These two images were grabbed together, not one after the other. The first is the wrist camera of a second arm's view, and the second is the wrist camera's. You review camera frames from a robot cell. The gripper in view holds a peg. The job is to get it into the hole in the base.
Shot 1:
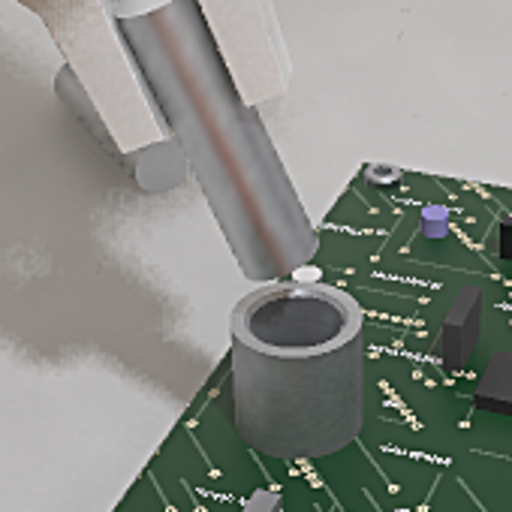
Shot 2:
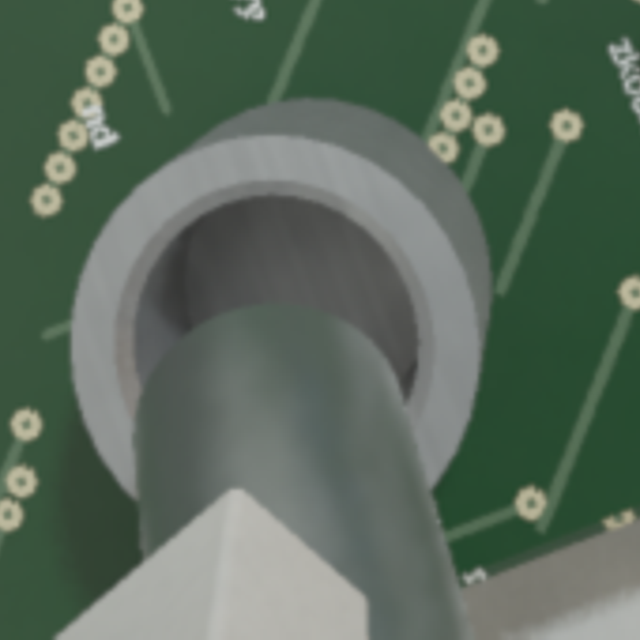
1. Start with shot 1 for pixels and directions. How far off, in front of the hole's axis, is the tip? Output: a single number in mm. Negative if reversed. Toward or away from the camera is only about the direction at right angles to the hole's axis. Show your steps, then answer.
Shot 1: tip at (281, 256), hole at (296, 317)
Shot 2: tip at (269, 431), hole at (273, 345)
Let g be the gap along the axis, d the offset away from shot 1's camera, and s the offset to the right in shot 1
s ≈ -1.7 mm
In shot 1 it looks 7.8 mm out along the axis: 0.82 g + 0.57 d = 7.8
In shot 2 it looks 2.7 mm out along the axis: 0.21 g + 0.95 d - 0.22 s = 2.7
Solving: g = 9.2 mm, d = 0.4 mm
Answer: -0.4
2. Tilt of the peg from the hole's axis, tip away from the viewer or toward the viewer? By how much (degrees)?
toward, 4°
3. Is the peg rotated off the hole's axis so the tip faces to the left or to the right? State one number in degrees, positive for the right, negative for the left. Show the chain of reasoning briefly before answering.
Tip at (281, 256)
30 mm back along its center line: (183, 56)
If it were straight, that would be at (273, 44)
The difference has a component of 90.8 px to the left
At about 8.37 px/mm, that's 90.8 / 8.37 = 10.8 mm
Its tail end leans asin(10.8 / 30) = 21° that way, so its tip points to the right
Answer: 21
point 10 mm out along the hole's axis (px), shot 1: (294, 252)
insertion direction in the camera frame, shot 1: [0.01, 0.87, 0.49]
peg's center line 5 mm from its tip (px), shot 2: (283, 503)
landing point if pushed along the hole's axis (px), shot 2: (295, 382)
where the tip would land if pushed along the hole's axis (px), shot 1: (283, 316)
